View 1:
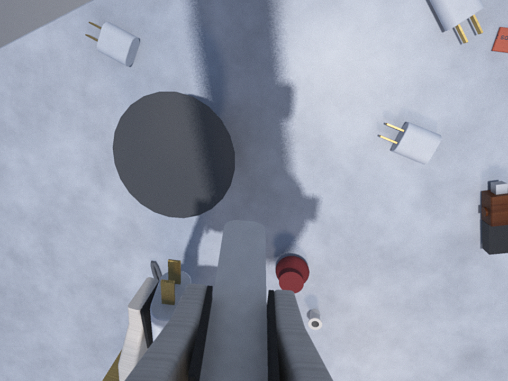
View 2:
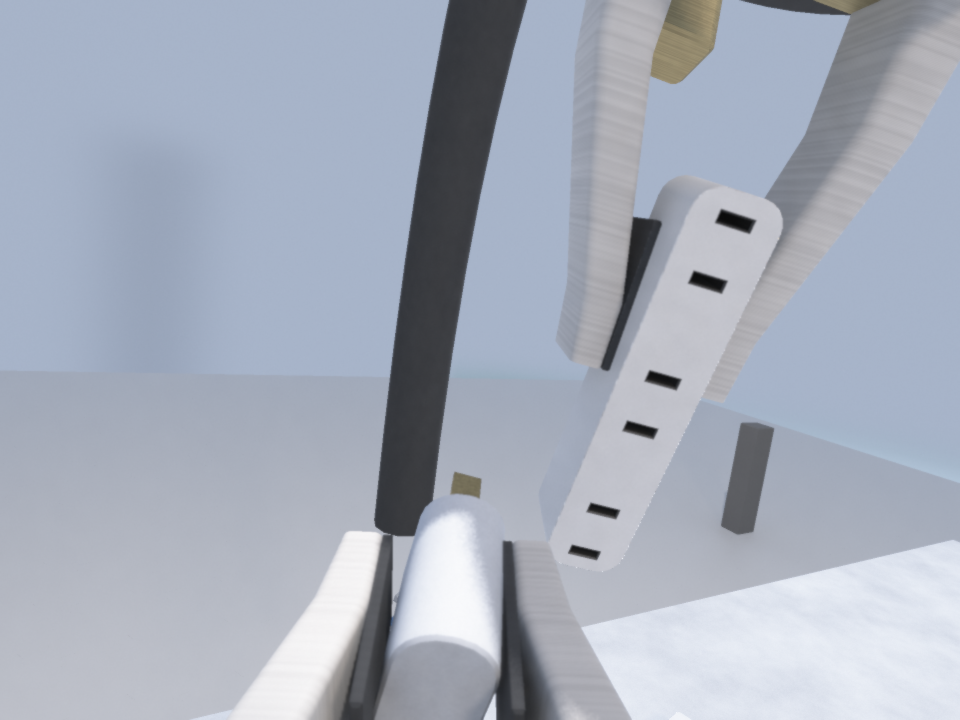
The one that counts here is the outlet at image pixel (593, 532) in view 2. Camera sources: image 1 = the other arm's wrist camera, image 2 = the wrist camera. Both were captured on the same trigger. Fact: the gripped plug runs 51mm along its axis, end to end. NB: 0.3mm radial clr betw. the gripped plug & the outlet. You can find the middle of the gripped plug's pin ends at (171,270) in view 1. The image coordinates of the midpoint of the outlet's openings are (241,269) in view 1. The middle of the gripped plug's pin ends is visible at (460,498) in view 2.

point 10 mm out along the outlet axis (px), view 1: (240,283)
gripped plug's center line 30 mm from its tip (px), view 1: (172,307)
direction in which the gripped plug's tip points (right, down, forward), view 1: [0.13, -0.81, -0.58]
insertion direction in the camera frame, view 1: [0.07, -0.85, -0.52]
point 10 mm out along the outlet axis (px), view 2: (602,560)
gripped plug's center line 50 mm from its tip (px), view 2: (432,700)
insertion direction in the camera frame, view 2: [-0.02, -0.38, 0.92]
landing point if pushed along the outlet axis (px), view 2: (460,493)
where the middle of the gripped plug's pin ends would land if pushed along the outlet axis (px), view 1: (170,267)
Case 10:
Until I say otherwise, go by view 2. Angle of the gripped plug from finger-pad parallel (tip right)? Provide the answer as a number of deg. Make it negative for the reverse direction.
4
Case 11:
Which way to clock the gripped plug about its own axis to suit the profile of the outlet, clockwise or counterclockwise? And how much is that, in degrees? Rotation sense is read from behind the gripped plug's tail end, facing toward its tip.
clockwise, 1°
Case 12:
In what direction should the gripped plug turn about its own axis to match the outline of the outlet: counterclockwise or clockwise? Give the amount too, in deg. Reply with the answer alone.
clockwise, 1°
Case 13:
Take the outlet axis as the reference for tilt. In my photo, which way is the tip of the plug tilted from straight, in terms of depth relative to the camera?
Toward the camera
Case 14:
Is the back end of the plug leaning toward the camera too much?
No
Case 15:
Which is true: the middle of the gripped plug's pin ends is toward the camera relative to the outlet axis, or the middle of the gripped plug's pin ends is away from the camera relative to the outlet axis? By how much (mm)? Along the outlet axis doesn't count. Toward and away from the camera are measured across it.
toward, 16.2 mm
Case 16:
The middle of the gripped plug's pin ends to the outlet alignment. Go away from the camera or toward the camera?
away
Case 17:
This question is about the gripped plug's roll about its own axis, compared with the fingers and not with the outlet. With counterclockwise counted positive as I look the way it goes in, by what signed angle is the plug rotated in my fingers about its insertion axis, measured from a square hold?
-12°
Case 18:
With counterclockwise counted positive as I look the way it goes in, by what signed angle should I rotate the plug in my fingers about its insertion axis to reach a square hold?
12°
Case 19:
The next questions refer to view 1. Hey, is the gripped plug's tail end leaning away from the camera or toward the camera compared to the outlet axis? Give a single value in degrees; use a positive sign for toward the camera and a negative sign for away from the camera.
-4
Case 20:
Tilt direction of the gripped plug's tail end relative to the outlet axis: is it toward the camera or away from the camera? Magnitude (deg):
away, 4°
